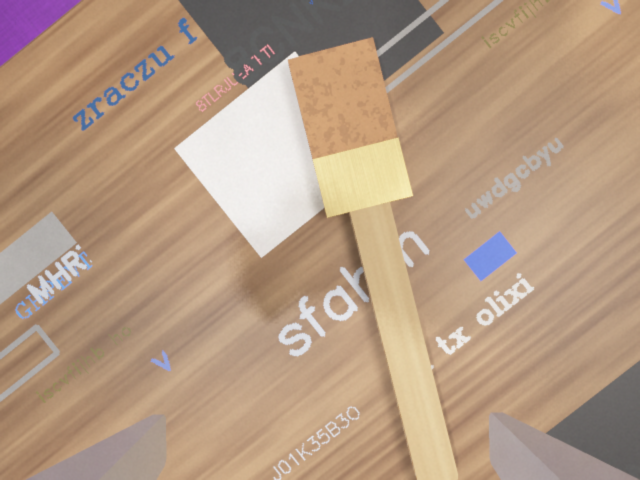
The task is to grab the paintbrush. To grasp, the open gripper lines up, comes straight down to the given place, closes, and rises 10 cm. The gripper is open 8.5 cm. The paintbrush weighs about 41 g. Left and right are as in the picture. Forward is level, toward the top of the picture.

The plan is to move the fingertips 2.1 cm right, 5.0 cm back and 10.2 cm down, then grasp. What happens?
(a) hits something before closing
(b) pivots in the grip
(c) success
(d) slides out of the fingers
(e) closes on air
c
